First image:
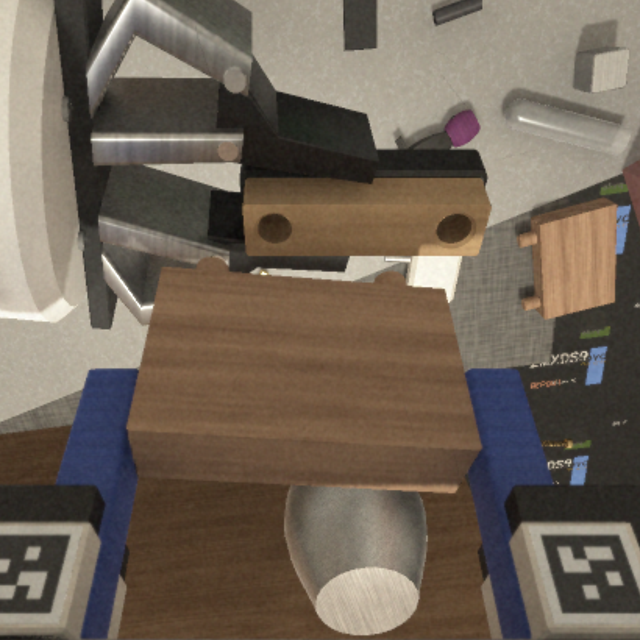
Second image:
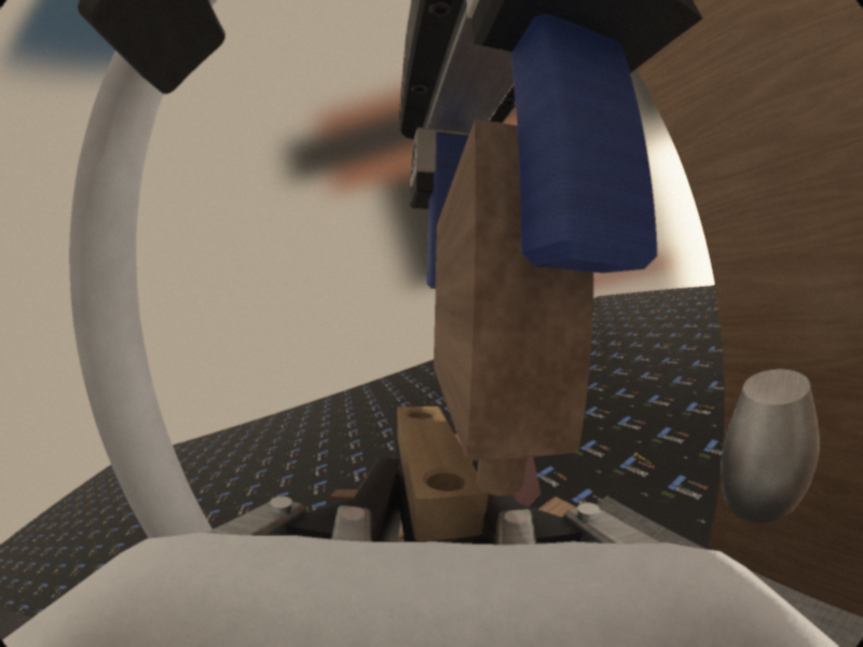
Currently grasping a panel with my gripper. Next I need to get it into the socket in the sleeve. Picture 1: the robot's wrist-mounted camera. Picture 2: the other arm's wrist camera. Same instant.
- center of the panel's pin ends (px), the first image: [302, 275]
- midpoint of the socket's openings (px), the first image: [364, 231]
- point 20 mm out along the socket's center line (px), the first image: [371, 284]
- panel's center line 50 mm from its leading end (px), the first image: [303, 438]
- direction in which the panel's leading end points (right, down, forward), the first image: [0.00, -0.78, 0.62]
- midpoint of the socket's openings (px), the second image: [430, 439]
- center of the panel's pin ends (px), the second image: [476, 437]
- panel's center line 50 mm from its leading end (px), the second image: [484, 220]
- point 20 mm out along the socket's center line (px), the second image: [432, 370]
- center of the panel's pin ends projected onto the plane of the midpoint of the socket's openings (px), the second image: [474, 462]
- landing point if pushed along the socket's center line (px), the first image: [301, 258]
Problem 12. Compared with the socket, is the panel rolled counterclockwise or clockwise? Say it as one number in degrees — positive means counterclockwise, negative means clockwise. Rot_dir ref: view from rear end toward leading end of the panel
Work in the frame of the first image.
-6
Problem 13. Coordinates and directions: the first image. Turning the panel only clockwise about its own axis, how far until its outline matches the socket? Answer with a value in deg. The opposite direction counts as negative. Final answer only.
-6
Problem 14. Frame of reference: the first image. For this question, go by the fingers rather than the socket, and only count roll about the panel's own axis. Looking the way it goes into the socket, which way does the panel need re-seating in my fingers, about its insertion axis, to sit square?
Counterclockwise
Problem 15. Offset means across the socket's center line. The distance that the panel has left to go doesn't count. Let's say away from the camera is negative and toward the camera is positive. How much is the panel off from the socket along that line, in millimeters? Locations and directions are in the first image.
-7 mm
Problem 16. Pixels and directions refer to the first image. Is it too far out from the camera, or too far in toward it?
Too far out from the camera, 7 mm.
